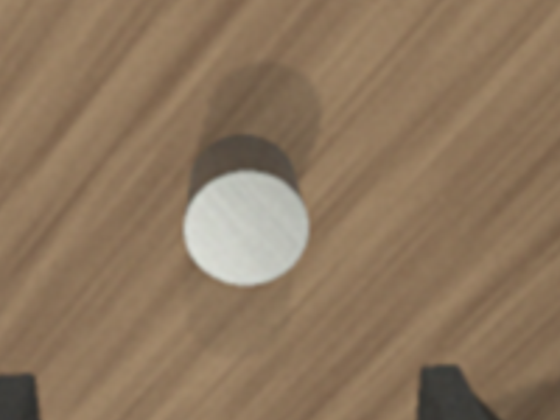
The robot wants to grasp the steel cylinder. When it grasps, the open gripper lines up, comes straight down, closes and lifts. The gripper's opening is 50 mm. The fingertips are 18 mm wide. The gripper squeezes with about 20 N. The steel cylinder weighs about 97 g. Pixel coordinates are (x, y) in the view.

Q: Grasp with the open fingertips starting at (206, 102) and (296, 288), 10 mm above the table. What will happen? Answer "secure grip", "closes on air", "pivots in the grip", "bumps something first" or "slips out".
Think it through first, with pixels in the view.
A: Way in: clear.
The fingers overlap it by 14 mm from their tips.
Width at the pads: 24 mm
Once gripped, the pads press on it head-on.
Weight: about 97 g
Center of mass: (244, 206), 2 mm horizontally from the middle of where it's gripped
The pads can hold that.
Answer: secure grip
